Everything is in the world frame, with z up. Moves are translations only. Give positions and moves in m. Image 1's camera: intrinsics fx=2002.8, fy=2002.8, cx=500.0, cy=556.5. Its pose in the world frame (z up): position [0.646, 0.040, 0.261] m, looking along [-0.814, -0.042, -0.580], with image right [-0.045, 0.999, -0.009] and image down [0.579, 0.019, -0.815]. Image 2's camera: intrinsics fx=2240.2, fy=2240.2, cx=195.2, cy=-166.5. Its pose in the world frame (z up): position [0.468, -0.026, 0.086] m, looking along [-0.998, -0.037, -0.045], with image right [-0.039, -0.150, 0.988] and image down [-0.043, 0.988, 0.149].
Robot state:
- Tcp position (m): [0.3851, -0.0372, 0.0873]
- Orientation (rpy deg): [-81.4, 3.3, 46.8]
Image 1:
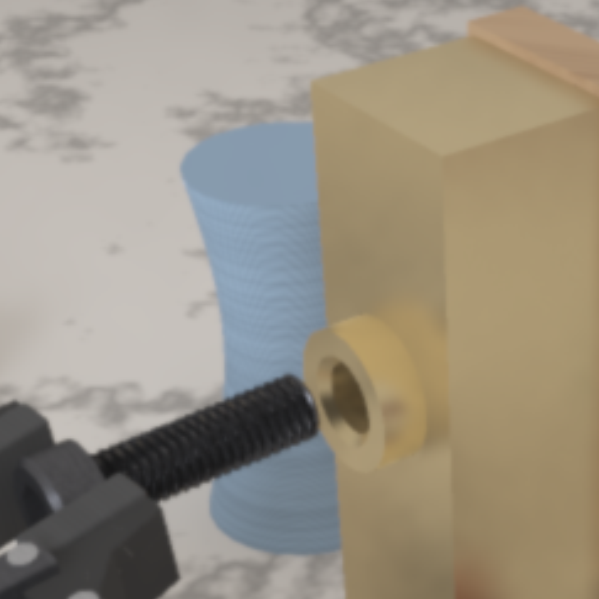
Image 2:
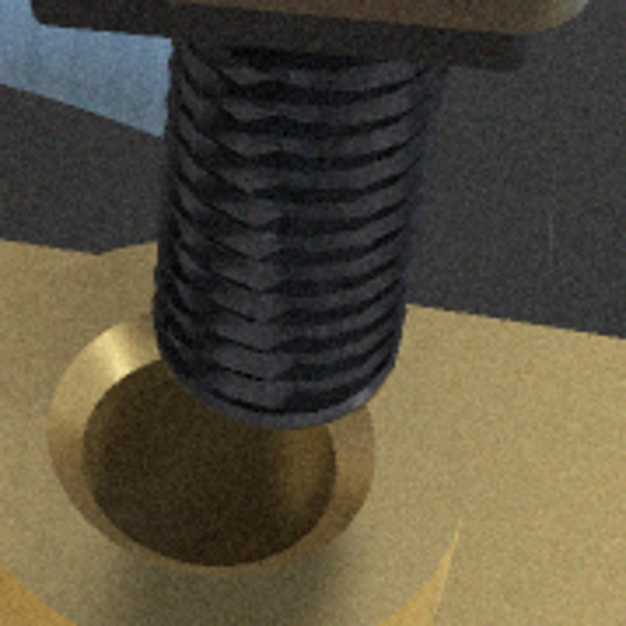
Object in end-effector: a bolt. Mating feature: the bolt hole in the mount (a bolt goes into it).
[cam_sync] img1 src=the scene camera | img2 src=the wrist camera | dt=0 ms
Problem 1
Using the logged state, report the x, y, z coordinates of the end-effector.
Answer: [0.3851, -0.0372, 0.0873]
